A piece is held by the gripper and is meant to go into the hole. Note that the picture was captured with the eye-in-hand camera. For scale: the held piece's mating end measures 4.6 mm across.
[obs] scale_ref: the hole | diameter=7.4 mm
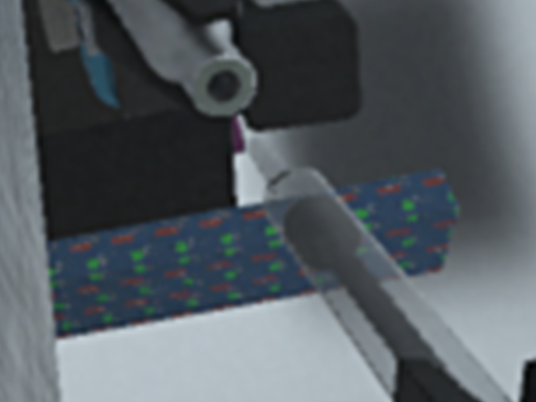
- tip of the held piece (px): [255, 145]
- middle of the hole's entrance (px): [224, 86]
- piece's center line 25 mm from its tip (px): [308, 215]
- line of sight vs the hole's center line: 29°
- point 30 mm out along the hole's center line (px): [274, 149]
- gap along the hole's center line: 26.8 mm
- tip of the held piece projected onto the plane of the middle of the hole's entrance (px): [213, 89]
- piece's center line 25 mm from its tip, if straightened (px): [308, 215]
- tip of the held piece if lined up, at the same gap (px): [268, 142]
